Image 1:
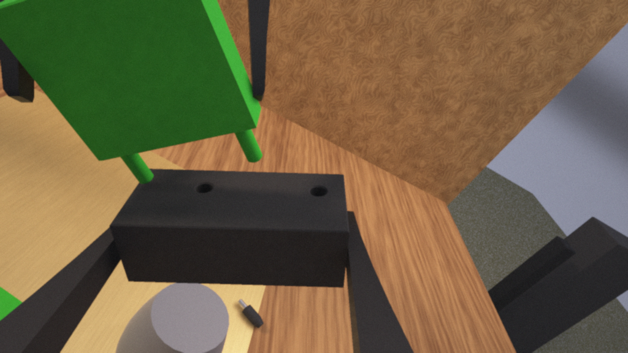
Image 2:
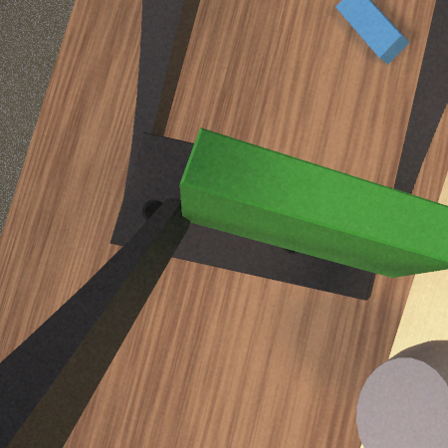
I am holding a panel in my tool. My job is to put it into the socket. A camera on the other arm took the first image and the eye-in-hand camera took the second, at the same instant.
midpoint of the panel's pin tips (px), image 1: [200, 169]
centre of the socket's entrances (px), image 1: [261, 189]
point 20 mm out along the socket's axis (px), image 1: [257, 126]
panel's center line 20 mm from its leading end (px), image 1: [163, 109]
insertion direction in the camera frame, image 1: [-0.03, 0.83, 0.55]
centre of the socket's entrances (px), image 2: [224, 226]
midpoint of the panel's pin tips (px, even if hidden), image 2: [290, 236]
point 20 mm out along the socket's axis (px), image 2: [197, 219]
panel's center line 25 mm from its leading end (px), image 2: [309, 222]
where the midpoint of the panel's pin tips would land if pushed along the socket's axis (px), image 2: [294, 237]
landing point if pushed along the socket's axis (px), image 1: [203, 189]
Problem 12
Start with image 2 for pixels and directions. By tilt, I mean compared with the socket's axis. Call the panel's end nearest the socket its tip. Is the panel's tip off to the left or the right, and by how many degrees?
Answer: The left, 18°
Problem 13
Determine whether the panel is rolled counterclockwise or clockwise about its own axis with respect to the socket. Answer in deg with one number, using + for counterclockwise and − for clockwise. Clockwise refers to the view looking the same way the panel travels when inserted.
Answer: -2
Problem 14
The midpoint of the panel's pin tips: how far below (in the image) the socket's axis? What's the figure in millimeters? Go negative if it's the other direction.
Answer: 2.6
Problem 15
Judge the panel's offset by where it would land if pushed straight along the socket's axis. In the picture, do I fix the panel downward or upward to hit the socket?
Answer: Fix it upward in the picture.
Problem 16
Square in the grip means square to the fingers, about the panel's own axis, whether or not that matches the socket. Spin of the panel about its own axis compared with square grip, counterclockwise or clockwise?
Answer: clockwise
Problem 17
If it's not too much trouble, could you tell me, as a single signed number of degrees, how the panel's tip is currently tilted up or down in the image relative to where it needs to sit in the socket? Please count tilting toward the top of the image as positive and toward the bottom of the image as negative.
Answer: -4°
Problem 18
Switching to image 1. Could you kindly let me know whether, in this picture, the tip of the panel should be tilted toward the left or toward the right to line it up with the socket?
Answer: The tip should be tilted toward the left.
